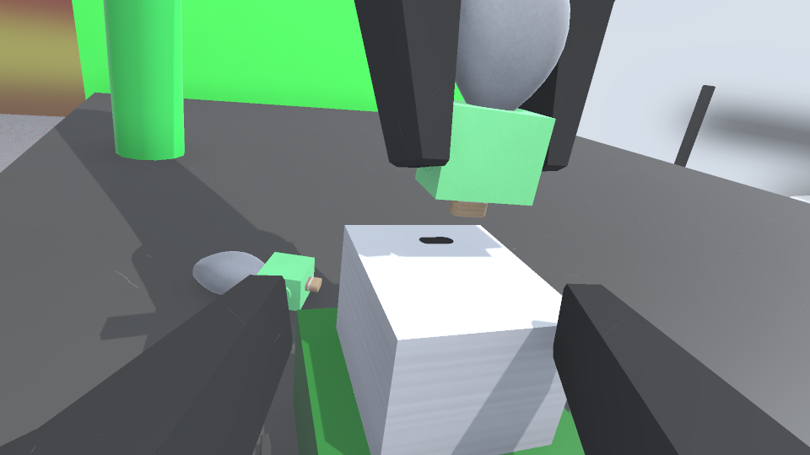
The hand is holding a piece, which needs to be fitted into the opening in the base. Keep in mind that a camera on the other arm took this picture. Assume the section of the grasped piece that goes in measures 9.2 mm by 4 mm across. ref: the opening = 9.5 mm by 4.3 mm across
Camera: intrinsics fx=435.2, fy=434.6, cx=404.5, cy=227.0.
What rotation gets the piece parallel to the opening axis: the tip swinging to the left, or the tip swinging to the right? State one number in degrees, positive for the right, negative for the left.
+1
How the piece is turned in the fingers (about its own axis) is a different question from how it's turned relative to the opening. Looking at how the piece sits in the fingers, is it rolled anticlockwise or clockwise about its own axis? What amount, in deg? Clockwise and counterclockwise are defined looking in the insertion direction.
8 deg clockwise
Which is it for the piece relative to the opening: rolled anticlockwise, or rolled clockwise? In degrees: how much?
3 deg clockwise
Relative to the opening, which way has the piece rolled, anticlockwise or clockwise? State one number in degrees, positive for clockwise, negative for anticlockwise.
+3
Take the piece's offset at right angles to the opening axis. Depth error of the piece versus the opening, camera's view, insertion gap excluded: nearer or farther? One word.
nearer
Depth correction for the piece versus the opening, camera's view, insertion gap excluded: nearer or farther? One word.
farther
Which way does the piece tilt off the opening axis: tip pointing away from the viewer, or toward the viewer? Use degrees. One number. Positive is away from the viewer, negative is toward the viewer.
-1
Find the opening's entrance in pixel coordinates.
x=436, y=240
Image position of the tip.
x=466, y=214
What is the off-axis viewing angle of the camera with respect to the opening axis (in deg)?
67
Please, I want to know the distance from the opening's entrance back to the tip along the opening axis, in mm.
10
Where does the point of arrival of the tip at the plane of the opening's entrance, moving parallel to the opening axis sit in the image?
x=459, y=252
